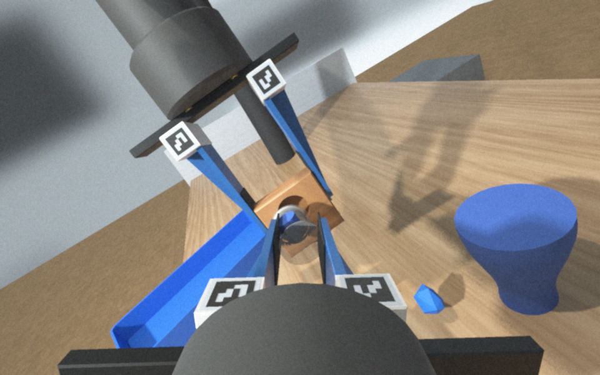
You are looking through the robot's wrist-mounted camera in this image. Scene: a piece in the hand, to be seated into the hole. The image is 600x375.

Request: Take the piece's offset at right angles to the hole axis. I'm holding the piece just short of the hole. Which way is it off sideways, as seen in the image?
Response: Left.
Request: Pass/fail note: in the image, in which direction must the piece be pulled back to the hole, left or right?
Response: Right
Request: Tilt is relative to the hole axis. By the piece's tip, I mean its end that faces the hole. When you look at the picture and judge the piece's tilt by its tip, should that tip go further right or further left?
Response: The tip should go further right.
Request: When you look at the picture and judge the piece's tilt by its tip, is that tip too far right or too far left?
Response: The tip is too far left.
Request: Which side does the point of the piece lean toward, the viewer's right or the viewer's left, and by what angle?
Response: The viewer's left, 4°
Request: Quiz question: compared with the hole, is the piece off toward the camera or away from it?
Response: Away from it
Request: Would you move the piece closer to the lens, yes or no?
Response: Yes
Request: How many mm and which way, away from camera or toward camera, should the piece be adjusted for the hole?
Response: 2.3 mm toward the camera.
